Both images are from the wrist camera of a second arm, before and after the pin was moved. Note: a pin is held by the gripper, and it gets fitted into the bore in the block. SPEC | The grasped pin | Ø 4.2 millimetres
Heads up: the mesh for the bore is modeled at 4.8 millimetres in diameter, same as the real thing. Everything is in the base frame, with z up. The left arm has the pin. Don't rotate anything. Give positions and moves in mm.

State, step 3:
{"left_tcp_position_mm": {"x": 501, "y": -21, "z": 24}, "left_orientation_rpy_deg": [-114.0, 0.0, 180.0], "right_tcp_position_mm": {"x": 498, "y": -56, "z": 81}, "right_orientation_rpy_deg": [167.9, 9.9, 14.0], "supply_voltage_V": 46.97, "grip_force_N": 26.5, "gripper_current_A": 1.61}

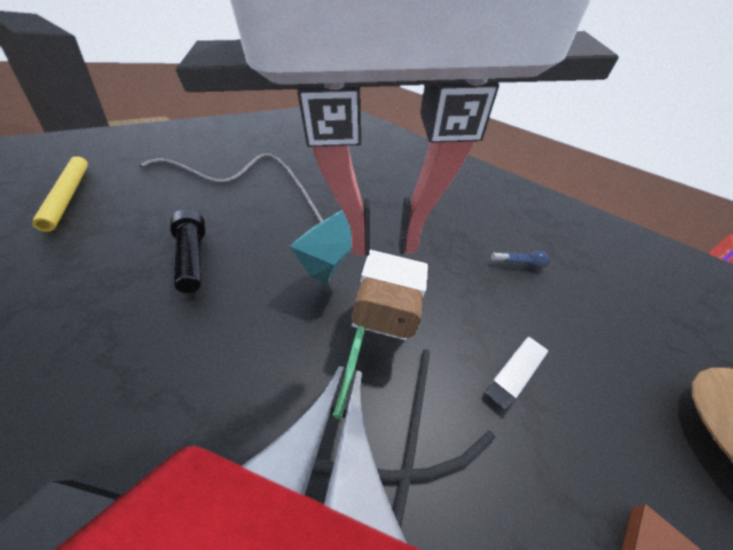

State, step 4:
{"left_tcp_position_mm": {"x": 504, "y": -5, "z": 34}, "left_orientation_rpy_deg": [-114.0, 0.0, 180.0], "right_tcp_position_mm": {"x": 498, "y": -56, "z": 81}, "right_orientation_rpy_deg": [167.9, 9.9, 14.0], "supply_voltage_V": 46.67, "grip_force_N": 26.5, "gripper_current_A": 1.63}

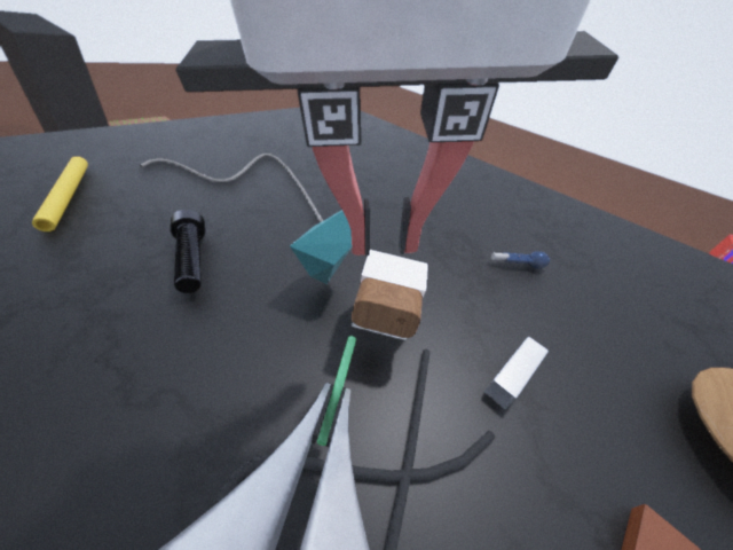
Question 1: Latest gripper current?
1.63 A
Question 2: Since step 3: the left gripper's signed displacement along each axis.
{"x": 3, "y": 16, "z": 10}
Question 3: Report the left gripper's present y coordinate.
-5 mm
